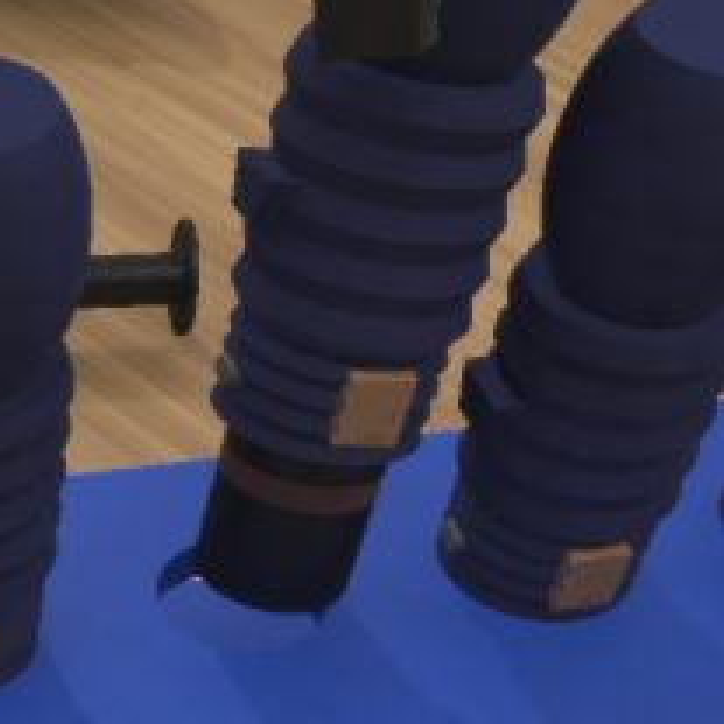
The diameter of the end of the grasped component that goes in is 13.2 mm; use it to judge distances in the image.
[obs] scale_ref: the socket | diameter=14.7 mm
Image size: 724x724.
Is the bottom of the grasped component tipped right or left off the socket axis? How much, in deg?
3.5° left
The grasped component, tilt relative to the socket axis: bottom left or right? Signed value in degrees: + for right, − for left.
-3.5
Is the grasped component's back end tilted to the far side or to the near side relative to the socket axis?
Far side
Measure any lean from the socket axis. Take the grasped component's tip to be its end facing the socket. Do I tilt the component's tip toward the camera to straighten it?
No.
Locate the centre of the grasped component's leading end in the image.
(268, 574)
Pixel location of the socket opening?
(241, 593)
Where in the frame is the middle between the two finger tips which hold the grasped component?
(423, 18)
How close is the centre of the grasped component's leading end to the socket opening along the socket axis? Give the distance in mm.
2.5 mm
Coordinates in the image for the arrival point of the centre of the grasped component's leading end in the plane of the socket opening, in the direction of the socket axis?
(262, 598)
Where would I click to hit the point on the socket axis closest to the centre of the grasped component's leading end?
(246, 570)
